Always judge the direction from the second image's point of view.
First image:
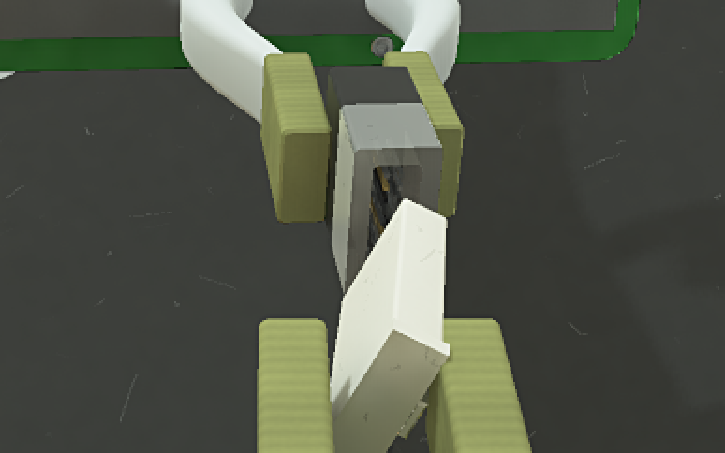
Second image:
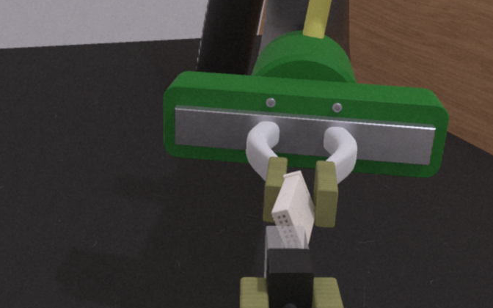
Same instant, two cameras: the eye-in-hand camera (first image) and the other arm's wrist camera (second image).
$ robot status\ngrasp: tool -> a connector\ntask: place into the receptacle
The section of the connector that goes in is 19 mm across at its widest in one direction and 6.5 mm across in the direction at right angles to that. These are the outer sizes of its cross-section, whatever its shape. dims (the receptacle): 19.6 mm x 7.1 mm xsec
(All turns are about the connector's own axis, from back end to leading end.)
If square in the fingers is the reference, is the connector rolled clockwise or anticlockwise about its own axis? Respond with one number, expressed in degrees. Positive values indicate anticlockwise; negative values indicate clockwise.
24
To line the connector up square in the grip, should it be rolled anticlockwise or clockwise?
Clockwise
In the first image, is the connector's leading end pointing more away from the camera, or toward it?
Away
